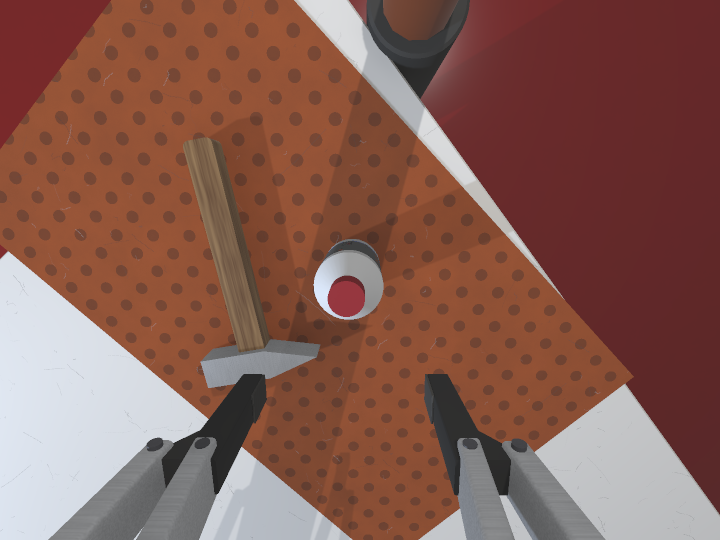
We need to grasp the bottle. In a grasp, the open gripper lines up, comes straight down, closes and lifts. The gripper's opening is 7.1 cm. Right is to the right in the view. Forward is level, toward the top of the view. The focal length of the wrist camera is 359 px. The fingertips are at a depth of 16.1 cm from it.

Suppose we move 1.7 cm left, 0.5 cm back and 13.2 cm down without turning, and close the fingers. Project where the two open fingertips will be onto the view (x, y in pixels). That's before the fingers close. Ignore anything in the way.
(289, 305) and (376, 304)

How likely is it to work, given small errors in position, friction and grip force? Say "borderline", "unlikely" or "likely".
borderline

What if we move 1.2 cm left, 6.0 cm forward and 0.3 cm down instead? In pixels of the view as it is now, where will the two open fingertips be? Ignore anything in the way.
(231, 254) and (400, 252)

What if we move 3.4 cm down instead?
(283, 353) and (414, 352)

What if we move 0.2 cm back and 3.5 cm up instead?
(239, 444) and (440, 445)

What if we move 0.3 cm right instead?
(273, 387) and (432, 386)

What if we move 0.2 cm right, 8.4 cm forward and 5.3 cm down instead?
(287, 194) and (418, 193)

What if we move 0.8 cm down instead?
(270, 377) and (421, 377)

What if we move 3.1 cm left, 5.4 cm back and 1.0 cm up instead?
(199, 505) and (354, 506)
